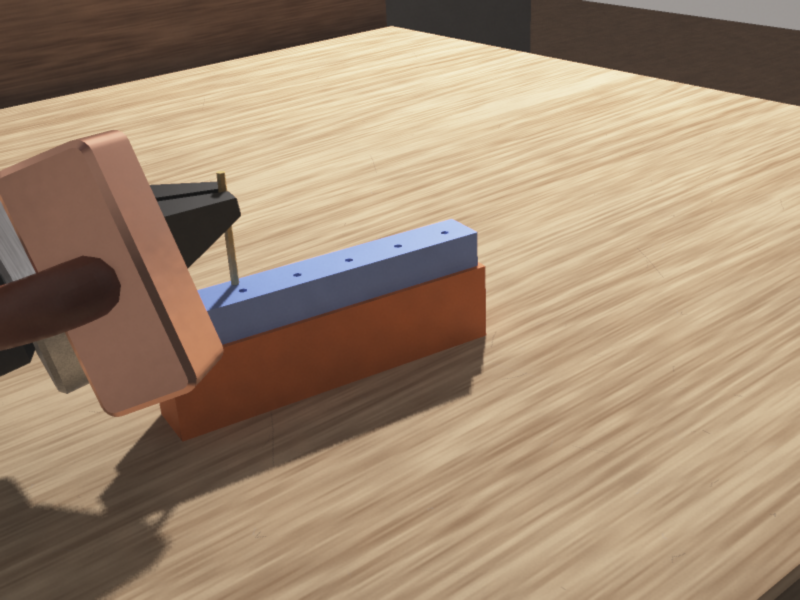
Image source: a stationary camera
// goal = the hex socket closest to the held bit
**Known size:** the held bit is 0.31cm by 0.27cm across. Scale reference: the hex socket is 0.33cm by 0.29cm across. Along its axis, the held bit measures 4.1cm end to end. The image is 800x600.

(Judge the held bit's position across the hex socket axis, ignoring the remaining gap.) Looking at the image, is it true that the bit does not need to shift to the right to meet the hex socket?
No
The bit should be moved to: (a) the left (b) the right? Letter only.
b
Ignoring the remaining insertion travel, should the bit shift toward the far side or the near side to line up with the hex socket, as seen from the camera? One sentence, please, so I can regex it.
It should shift toward the near side.
